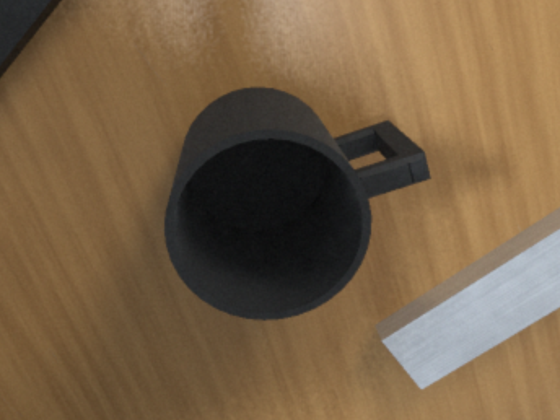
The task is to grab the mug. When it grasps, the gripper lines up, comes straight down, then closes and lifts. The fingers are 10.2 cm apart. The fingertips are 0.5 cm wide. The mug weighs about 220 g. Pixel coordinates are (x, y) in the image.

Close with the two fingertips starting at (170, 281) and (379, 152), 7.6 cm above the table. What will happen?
It's held firmly, and lifts cleanly.
